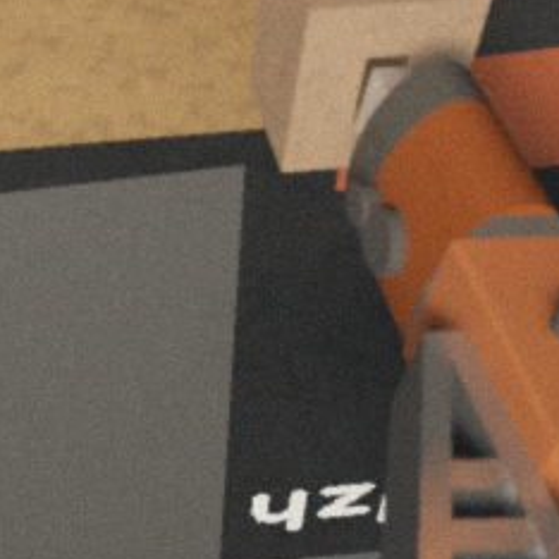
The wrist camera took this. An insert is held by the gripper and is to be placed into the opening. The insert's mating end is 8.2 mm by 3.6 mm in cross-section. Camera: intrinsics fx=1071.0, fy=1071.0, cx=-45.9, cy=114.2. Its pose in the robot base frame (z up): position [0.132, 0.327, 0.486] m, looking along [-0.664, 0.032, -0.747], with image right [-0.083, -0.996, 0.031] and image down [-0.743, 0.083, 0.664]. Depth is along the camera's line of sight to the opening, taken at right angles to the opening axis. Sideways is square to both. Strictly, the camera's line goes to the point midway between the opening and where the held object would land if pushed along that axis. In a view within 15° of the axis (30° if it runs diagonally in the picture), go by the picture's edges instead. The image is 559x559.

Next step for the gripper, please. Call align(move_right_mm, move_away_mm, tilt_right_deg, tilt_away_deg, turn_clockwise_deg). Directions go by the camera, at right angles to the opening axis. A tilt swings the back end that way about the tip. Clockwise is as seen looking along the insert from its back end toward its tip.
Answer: align(0.2, 0.0, 0, 0, -4)
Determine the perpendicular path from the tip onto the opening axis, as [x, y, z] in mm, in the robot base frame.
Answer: [0.1, -0.2, 0.0]
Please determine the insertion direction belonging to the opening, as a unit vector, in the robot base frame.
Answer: [0.00, 0.00, -1.00]
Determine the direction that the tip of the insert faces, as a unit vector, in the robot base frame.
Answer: [0.00, 0.00, -1.00]
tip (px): [380, 96]
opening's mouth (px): [379, 89]
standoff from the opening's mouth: 0.9 mm
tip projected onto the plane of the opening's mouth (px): [377, 90]
